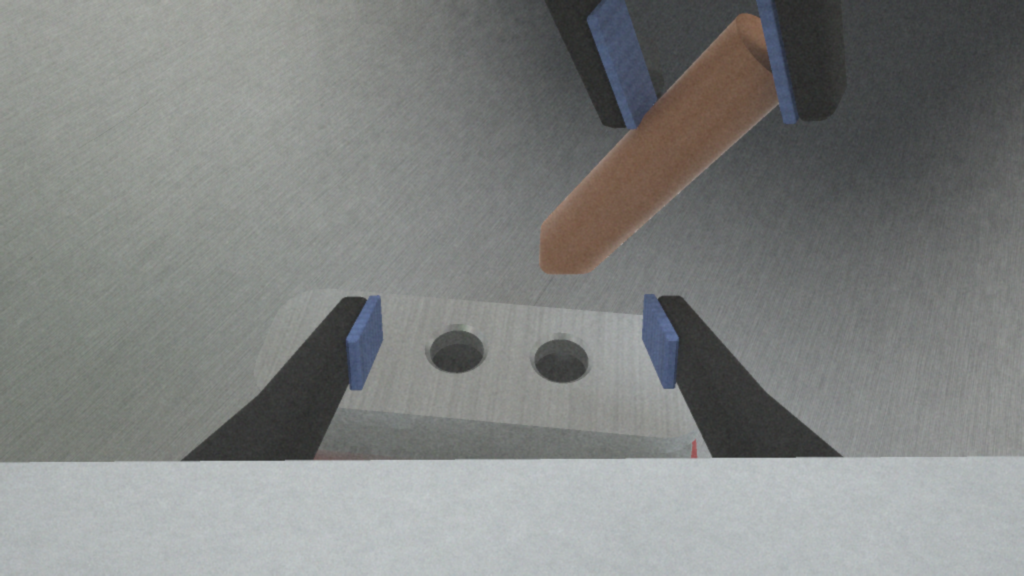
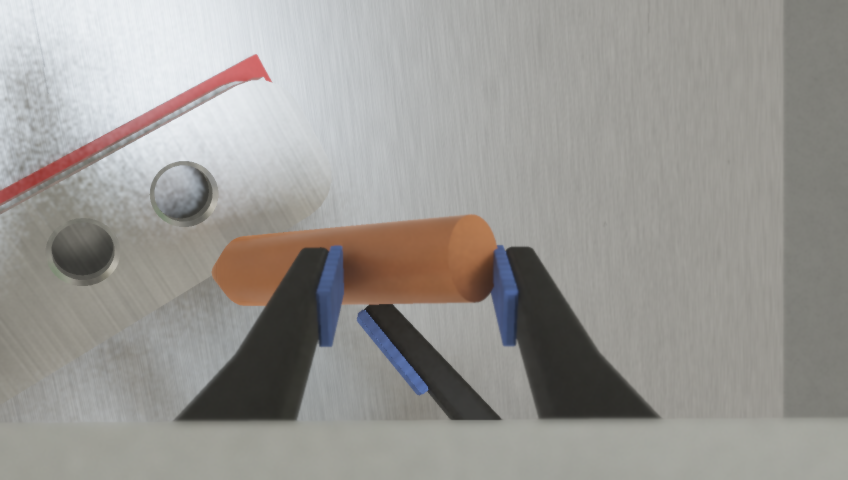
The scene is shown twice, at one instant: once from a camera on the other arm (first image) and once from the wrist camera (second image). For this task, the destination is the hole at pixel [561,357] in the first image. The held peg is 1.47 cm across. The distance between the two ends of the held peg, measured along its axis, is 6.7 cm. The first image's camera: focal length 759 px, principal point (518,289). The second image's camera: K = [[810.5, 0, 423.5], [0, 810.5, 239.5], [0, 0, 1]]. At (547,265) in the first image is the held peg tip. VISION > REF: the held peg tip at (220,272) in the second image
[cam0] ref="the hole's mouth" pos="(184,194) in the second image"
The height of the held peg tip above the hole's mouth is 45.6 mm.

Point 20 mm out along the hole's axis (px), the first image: (566,308)
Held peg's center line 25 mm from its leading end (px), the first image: (614,200)
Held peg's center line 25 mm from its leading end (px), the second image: (300,268)
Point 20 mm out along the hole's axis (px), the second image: (196,203)
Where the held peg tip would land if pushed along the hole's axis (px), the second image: (188,238)
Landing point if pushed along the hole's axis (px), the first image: (539,387)

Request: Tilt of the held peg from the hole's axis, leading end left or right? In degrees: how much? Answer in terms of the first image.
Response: 29.9 deg left

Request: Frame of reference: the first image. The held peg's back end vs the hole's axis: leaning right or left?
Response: Right

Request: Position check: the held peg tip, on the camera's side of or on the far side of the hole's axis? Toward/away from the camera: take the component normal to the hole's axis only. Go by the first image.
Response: Camera's side

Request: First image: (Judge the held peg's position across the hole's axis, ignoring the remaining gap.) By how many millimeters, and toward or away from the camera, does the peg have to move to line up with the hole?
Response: 10.7 mm away from the camera.

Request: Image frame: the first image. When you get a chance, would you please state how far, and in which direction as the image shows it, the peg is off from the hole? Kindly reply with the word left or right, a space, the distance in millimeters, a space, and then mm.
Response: left 5.2 mm

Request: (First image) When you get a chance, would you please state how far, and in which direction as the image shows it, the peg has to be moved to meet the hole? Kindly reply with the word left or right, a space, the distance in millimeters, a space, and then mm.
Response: right 5.2 mm

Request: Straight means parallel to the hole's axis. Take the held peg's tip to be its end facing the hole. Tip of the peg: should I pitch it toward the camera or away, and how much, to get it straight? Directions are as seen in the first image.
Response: Toward, 5.0°

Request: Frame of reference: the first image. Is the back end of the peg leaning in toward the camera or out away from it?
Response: toward

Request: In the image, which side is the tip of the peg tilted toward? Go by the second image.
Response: Left

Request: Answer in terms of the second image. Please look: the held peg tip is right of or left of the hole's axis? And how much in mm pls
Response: 0.5 mm right
